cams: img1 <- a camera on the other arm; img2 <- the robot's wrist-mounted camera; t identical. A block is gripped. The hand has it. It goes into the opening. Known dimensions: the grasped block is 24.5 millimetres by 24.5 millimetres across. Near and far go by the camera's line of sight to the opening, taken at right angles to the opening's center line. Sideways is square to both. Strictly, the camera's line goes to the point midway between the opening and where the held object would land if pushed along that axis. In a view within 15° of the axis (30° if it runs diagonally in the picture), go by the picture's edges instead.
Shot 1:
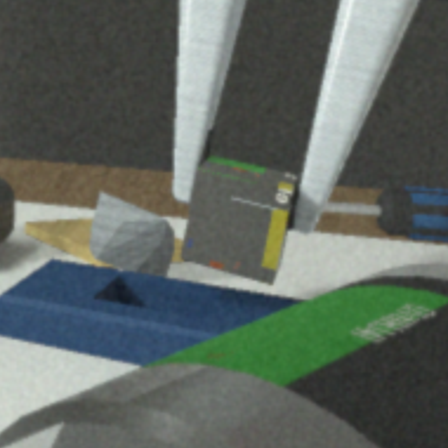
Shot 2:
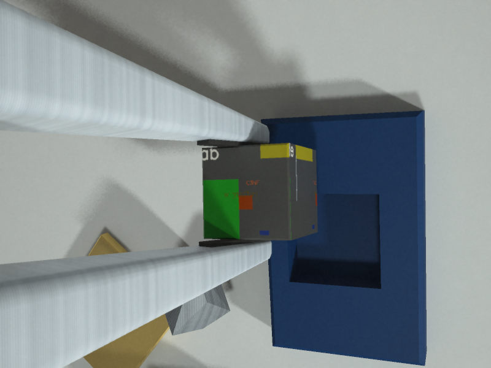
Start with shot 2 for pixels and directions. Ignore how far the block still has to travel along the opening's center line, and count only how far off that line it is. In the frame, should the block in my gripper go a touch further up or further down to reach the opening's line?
down
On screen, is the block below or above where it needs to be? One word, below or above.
above
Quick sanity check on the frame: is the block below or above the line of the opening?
Above
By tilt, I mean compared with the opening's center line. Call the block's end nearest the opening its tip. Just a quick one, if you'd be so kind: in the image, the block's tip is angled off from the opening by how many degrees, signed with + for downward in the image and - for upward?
+9°
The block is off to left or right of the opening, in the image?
Left
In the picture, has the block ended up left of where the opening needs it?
Yes
